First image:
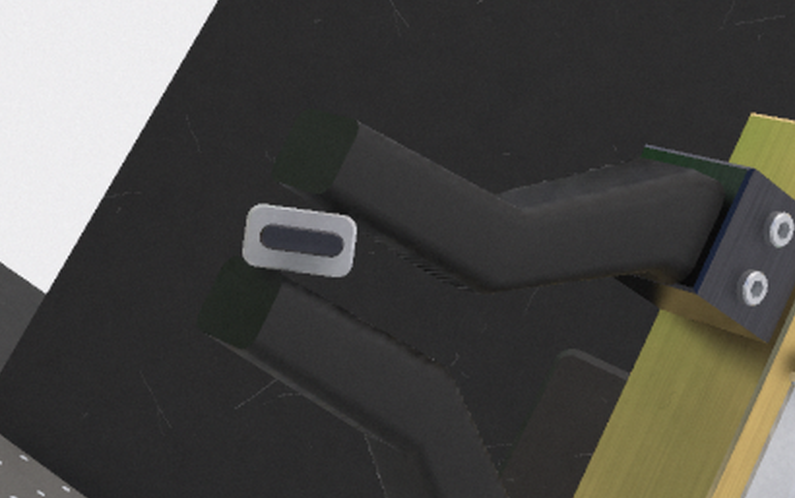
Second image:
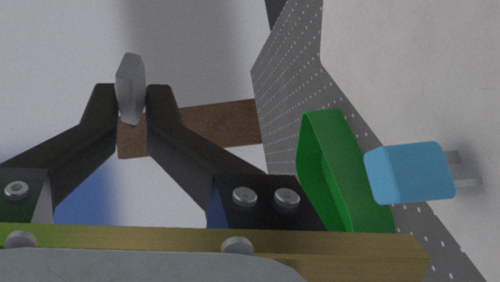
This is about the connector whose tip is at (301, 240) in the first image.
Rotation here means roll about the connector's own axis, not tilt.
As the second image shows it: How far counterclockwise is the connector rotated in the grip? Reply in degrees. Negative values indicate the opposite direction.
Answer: -19
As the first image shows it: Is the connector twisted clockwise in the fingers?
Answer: no
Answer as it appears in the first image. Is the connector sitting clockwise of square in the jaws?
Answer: no
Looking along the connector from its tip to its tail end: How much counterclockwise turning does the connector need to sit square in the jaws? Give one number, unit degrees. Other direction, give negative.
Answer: -19
